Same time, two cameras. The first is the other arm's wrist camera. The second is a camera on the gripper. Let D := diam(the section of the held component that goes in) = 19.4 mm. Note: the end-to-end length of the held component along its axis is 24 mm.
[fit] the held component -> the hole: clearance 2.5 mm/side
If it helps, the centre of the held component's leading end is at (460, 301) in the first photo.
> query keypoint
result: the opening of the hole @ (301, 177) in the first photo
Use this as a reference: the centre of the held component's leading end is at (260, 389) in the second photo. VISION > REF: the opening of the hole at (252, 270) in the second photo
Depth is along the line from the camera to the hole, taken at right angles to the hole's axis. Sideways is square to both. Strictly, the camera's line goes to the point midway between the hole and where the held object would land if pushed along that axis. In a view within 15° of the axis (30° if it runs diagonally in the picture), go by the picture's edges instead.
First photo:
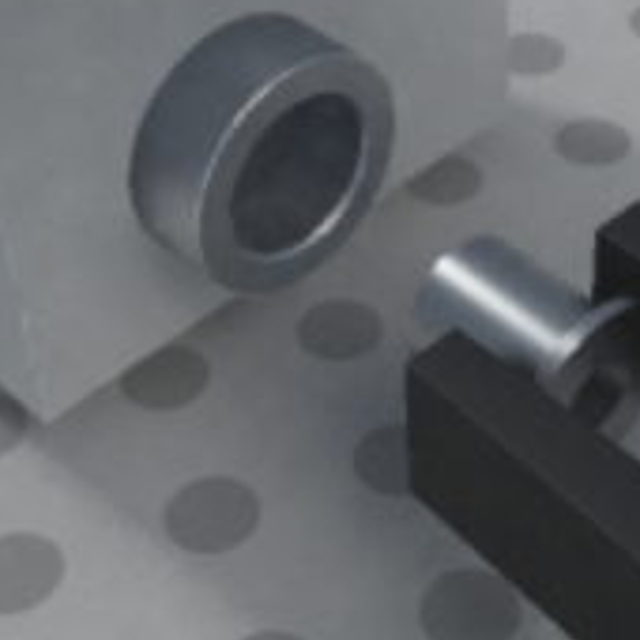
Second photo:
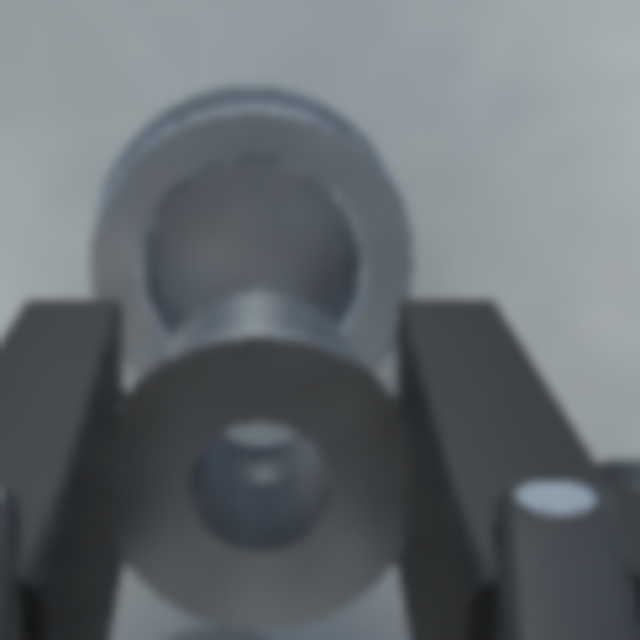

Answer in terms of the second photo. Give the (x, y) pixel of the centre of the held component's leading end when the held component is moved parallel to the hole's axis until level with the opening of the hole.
(251, 298)

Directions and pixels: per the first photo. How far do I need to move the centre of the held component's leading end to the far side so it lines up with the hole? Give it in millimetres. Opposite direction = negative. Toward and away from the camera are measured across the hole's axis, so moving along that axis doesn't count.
-3

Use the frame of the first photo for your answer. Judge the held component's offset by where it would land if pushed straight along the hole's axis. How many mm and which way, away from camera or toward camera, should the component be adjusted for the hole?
3 mm toward the camera.

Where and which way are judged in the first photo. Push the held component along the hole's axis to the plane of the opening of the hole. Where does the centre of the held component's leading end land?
(302, 196)

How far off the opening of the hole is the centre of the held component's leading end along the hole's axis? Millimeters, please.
30 mm

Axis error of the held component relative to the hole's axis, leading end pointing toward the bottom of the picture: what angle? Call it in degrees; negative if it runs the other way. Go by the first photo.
-1.6

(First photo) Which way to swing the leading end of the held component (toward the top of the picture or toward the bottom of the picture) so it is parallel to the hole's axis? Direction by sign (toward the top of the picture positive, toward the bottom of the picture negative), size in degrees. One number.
-1.6

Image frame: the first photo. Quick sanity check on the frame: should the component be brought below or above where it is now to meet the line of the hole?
Above

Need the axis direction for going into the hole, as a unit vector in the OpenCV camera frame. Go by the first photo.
[-0.71, -0.42, 0.56]

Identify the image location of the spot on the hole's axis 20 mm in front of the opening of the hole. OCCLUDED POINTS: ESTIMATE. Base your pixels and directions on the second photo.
(258, 324)

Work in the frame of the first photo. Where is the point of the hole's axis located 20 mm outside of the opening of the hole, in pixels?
(404, 245)

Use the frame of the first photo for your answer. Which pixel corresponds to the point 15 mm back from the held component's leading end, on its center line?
(544, 361)

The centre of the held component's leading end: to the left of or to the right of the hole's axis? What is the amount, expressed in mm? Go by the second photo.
0 mm
